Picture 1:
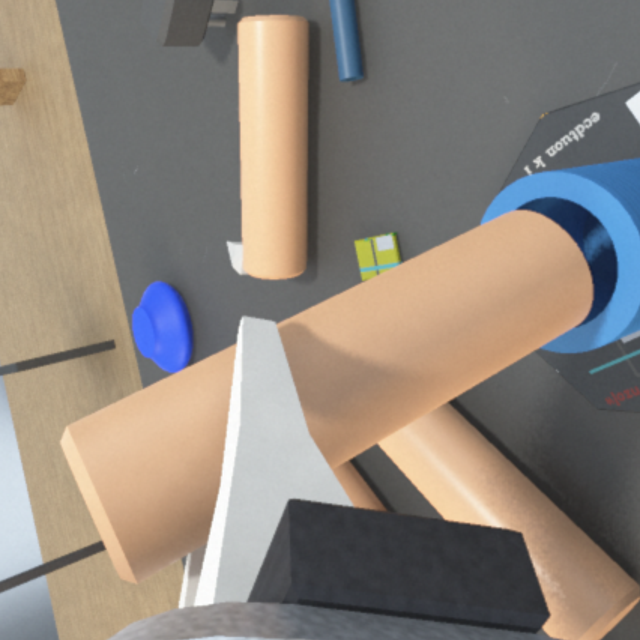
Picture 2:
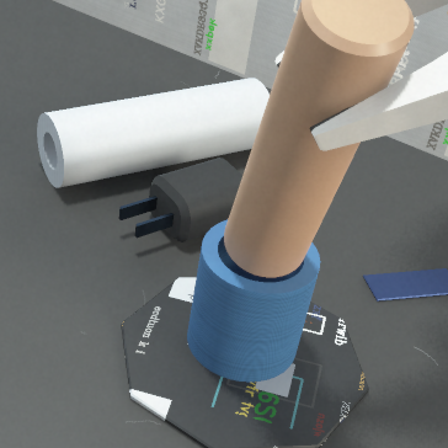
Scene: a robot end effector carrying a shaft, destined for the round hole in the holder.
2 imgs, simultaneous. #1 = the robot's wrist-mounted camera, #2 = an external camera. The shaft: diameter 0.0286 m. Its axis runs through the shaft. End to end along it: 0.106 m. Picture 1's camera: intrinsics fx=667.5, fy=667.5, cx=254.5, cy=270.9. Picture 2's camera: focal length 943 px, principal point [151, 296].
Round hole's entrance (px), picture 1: [551, 263]
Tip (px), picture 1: [542, 267]
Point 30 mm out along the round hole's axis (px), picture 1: [463, 287]
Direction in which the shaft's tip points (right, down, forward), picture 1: [0.86, -0.39, 0.33]
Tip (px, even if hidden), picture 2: [263, 244]
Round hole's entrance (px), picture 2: [260, 253]
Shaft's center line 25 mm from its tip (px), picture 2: [281, 202]
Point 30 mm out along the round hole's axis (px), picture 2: [276, 182]
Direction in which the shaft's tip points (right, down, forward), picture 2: [-0.12, 0.50, 0.86]
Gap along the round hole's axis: 3.8 mm
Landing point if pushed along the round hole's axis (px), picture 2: [261, 253]
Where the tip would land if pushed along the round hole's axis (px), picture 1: [552, 264]
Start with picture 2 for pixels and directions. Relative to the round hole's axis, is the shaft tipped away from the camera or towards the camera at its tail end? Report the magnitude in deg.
16° towards
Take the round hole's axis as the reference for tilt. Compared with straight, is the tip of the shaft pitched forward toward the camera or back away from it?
The tip is pitched back away from the camera.
